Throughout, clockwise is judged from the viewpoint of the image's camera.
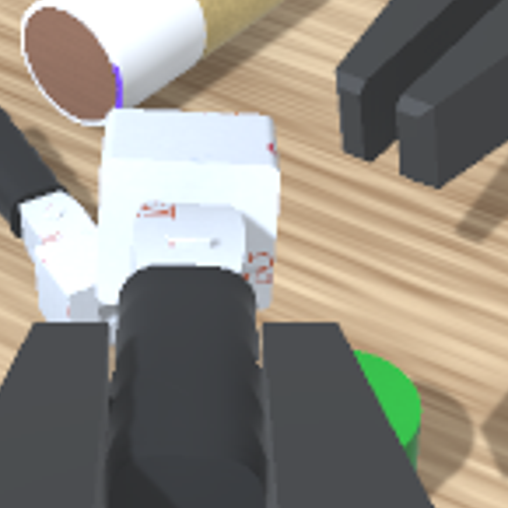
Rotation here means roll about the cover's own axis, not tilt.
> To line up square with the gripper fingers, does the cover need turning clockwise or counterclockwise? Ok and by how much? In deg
Counterclockwise, 3 deg
